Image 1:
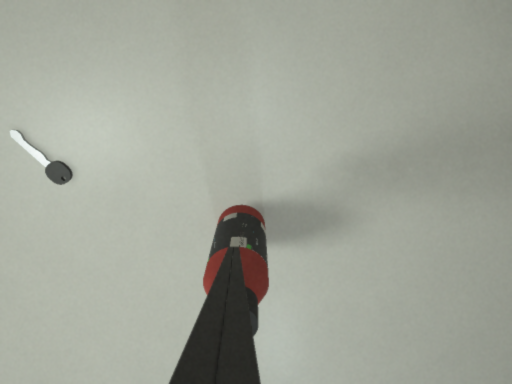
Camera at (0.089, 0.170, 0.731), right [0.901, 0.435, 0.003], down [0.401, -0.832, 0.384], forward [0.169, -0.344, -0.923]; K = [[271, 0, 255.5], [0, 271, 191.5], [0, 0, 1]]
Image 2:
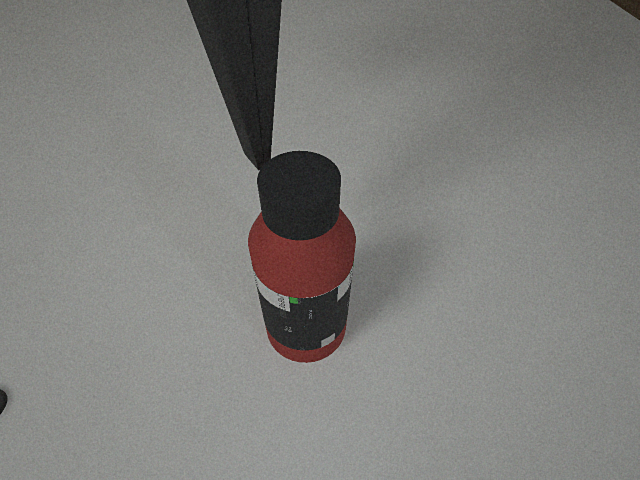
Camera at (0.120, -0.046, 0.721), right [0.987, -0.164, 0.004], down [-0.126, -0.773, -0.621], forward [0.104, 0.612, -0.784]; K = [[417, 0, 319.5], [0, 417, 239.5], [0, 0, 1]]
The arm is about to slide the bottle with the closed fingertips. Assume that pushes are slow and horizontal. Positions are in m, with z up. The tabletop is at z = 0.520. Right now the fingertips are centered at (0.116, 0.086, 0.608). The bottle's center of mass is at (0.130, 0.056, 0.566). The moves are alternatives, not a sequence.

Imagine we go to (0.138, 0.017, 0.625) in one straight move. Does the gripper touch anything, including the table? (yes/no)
yes

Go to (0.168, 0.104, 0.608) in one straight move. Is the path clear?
Yes

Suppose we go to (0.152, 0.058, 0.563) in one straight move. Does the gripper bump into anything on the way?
Yes
